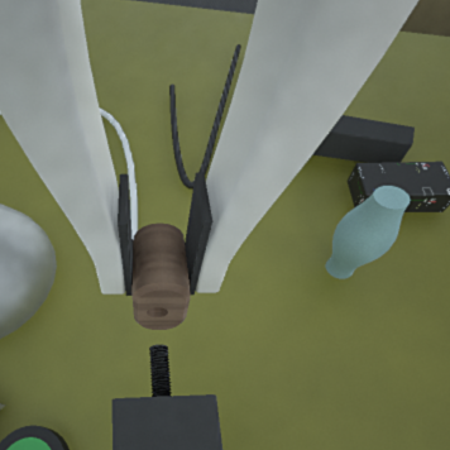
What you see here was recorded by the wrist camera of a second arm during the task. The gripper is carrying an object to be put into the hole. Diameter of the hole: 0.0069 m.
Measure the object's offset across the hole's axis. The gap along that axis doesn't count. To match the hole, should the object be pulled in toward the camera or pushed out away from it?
Pulled in

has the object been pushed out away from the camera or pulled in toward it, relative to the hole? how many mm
pushed out away from the camera, 3.1 mm

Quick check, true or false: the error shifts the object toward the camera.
False
